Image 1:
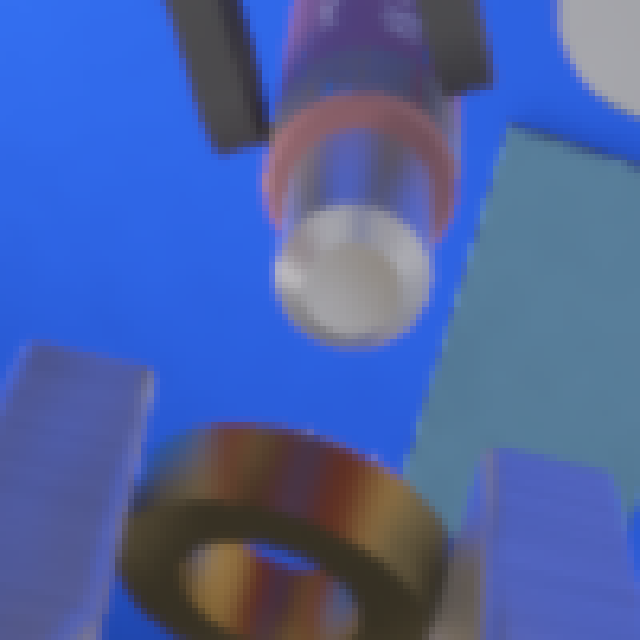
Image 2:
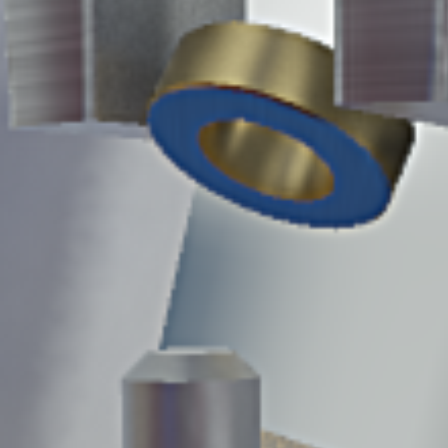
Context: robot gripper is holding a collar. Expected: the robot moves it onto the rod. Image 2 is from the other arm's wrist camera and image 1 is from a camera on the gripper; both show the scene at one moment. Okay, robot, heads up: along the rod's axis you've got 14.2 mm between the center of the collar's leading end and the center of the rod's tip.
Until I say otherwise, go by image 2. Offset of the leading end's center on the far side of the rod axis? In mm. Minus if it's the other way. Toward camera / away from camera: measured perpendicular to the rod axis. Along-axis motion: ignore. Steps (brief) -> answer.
Image 2: leading end at [265, 161], rod at [190, 350]
Image 1: leading end at [296, 518], rod at [351, 289]
Let g be the gap along the axis, d the offset away from image 2's camera, and s the offset to the right in image 2
s ≈ 5.6 mm
In image 2 it looks 14.6 mm out along the axis: 1.0 g + 0.06 d = 14.6
In image 1 it looks 14.3 mm out along the axis: 0.39 g + 0.85 d + 0.35 s = 14.3
Solving: g = 14.1 mm, d = 8.0 mm
Final answer: 8.0

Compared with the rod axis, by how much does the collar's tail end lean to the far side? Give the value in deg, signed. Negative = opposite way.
24

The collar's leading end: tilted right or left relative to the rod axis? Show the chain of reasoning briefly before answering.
Leading end at [265, 161]
10 mm back along its center line: [311, 59]
If it were straight, that would be at [265, 34]
The difference has a component of 47.6 px right
At about 12.95 px/mm, that's 47.6 / 12.95 = 3.7 mm
Its tail end leans asin(3.7 / 10) = 22° that way, so its leading end points left
Final answer: left

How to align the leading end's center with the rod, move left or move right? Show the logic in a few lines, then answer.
Leading end at [265, 161], rod at [190, 350]
Gap along the axis ≈ 14.2 mm
Pushed straight on, it lands at [265, 344]
Its miss has a component of 75.2 px right
Scale that way ≈ 13.42 px/mm
Offset = 75.2 / 13.42 = 5.6 mm
Final answer: left
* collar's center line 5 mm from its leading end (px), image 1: [273, 585]
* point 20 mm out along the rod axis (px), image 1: [339, 424]
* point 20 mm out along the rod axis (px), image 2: [189, 76]
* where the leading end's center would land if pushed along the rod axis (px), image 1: [307, 418]

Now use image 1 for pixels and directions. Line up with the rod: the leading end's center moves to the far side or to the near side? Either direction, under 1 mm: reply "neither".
near side

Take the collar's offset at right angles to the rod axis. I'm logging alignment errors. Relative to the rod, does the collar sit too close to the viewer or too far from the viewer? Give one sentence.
It sits too far from the viewer.
